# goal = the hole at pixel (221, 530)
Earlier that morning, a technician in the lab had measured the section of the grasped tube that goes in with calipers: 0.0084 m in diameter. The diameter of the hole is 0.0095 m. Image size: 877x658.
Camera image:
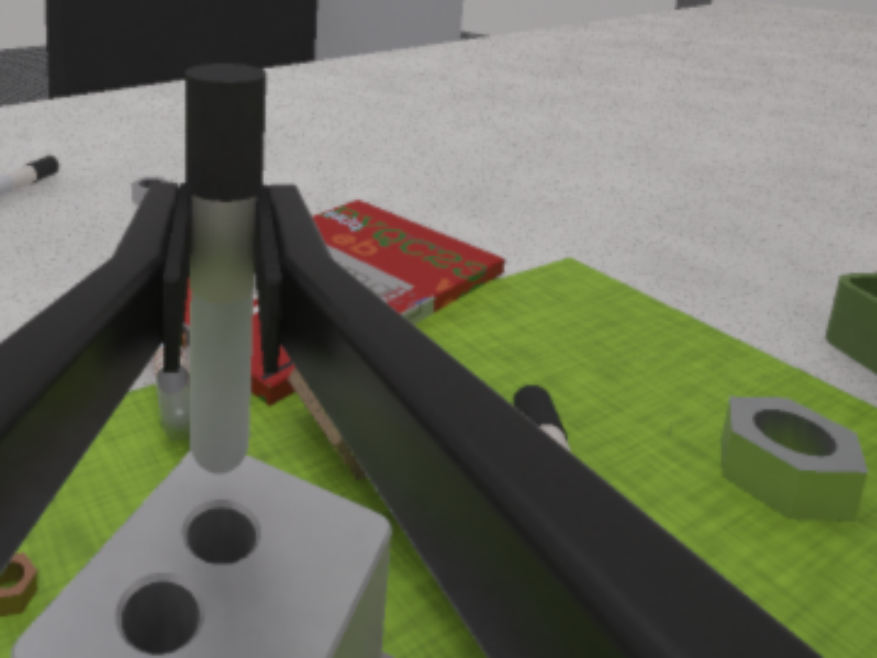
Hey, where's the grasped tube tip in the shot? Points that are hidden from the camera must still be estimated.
(218, 465)

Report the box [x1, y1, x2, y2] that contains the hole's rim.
[186, 503, 255, 560]

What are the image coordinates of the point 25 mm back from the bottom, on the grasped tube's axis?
(221, 307)

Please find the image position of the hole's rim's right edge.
(255, 531)

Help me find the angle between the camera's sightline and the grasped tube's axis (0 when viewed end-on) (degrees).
49

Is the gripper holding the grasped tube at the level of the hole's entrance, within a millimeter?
no

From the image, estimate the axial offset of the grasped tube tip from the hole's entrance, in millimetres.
6.2

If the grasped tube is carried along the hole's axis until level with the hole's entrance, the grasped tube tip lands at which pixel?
(218, 501)

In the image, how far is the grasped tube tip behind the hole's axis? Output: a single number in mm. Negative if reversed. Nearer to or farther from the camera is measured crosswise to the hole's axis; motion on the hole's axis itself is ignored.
5.1

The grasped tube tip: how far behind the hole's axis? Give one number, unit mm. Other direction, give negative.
5.1
